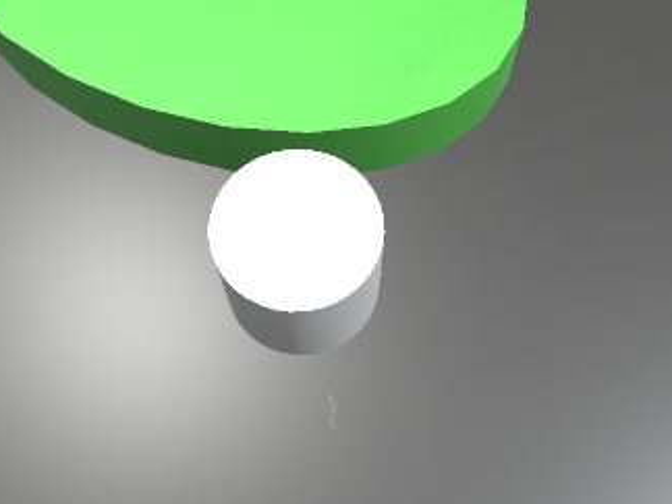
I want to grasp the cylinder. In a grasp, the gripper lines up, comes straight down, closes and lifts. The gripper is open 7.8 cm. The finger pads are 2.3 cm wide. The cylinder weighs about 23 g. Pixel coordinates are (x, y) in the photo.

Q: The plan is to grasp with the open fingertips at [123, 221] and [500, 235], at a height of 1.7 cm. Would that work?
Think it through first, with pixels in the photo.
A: Way in: clear.
The fingers overlap it by 1.1 cm from their tips.
Width at the pads: 3.3 cm
Once gripped, the pads press on it head-on.
Weight: about 23 g
Center of mass: [299, 257], 0.5 cm horizontally from the middle of where it's gripped
The pads can hold that.
Answer: Yes
